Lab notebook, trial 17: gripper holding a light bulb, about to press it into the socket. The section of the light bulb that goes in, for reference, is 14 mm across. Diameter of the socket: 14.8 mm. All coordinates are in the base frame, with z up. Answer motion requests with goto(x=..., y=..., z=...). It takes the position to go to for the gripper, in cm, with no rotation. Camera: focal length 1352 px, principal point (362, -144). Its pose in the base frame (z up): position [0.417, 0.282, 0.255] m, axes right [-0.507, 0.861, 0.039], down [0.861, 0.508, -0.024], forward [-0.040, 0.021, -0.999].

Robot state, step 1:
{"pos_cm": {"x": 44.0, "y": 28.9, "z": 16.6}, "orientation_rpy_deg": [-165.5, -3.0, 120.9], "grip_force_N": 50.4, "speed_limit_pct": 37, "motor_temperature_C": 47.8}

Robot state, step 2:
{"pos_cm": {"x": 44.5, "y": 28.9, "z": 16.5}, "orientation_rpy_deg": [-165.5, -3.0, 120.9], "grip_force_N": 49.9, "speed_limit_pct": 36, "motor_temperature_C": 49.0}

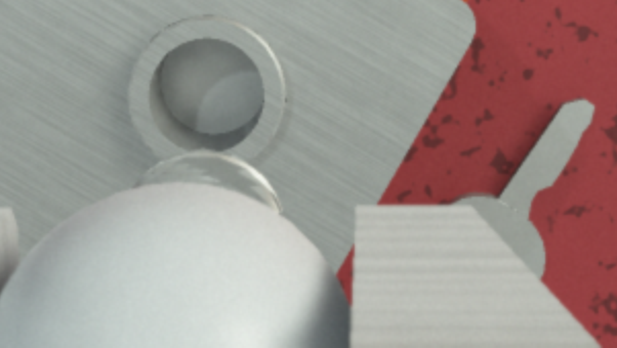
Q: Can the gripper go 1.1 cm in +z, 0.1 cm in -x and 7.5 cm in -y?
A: goto(x=44.4, y=21.4, z=17.6)

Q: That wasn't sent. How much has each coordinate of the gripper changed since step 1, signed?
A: {"x": 0.5, "y": 0.0, "z": -0.1}

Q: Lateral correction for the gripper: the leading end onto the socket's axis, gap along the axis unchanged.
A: goto(x=44.6, y=28.4, z=16.5)
